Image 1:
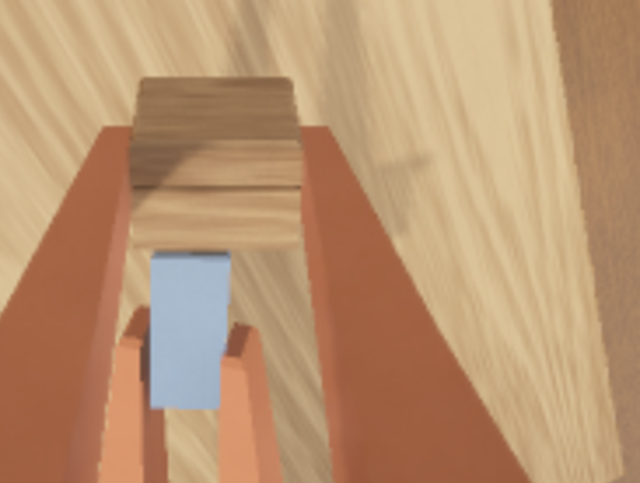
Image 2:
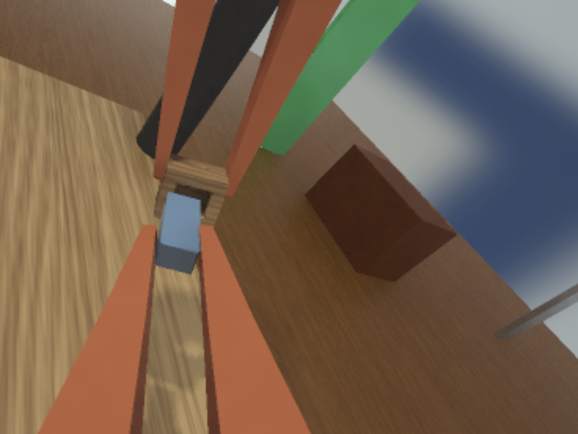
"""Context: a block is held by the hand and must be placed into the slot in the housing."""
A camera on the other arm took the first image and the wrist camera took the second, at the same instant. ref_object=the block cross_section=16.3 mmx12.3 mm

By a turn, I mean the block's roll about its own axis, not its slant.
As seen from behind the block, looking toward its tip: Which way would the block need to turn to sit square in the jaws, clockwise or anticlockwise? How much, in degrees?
Anticlockwise, 15°
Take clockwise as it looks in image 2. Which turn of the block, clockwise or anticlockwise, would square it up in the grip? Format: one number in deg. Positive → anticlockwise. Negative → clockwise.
15
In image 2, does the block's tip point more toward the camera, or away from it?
Away
